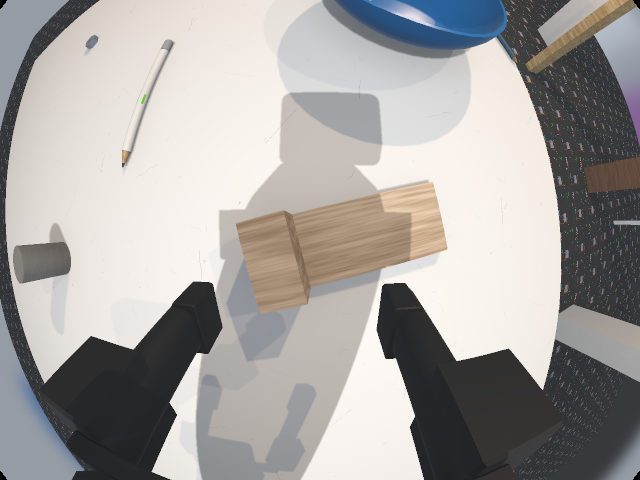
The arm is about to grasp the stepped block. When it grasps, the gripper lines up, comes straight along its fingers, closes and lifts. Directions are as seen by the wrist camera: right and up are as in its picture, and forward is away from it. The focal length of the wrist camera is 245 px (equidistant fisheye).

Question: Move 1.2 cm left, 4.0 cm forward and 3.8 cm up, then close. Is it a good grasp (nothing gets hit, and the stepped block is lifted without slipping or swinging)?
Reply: Yes
